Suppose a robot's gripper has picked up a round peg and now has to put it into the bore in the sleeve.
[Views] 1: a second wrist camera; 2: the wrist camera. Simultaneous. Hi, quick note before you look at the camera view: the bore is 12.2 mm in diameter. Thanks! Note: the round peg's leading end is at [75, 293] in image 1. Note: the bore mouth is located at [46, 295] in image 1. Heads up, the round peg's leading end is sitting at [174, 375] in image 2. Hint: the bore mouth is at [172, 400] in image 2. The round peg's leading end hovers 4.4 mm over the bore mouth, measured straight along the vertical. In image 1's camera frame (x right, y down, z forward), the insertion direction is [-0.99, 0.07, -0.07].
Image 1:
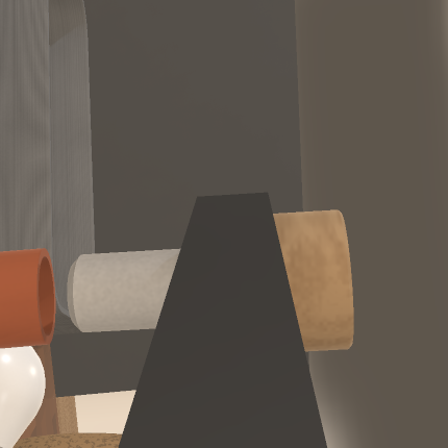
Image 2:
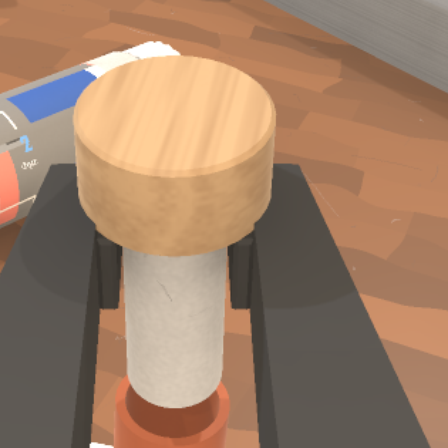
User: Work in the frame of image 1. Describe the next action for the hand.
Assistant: Swing the round peg's tail end 6.6° away from the camera, pivoting on its tip. Then push it straight in.
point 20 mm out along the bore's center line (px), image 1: [175, 285]
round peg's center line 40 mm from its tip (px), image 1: [333, 279]
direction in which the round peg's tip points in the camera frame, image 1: [-1.00, 0.06, 0.04]
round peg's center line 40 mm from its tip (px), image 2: [174, 122]
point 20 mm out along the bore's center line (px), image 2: [182, 278]
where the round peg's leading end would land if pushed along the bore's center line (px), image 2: [172, 400]
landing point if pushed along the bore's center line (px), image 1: [46, 296]

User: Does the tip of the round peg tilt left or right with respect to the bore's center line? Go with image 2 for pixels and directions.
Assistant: right

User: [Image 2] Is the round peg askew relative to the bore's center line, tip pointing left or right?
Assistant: right
